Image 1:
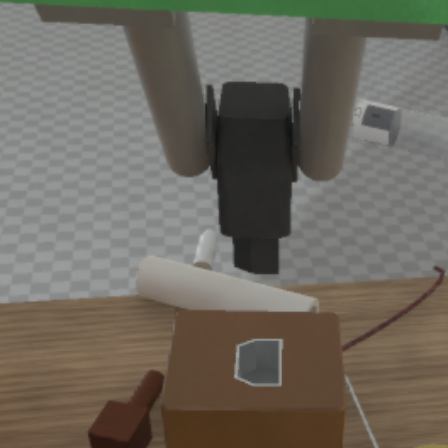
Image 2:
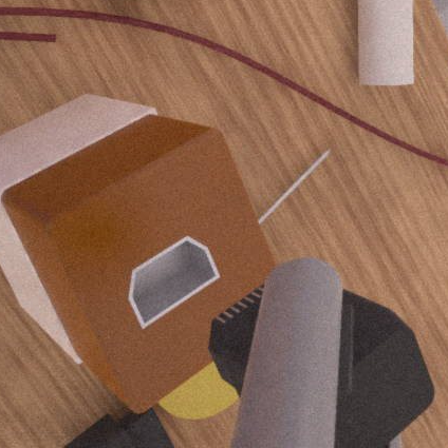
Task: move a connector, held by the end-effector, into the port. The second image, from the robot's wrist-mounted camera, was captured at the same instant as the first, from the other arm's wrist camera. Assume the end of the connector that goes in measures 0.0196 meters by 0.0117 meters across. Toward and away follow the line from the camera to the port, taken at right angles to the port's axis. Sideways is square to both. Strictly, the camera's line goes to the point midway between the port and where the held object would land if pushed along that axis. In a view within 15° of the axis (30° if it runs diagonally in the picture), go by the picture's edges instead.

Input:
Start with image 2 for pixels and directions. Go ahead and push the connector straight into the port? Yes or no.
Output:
Yes. It's lined up and straight, so slide it straight in.
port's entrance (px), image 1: (258, 361)
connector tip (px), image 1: (257, 253)
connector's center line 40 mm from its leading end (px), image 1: (254, 105)
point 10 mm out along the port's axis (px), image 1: (258, 335)
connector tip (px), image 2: (250, 323)
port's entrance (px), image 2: (171, 277)
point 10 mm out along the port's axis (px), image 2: (190, 288)
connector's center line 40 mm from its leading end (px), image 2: (373, 396)
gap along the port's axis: 37.3 mm
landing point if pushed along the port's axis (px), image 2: (171, 277)
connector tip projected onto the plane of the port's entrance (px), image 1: (258, 361)
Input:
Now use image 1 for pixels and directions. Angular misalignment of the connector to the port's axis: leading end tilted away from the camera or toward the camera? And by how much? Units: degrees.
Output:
0°
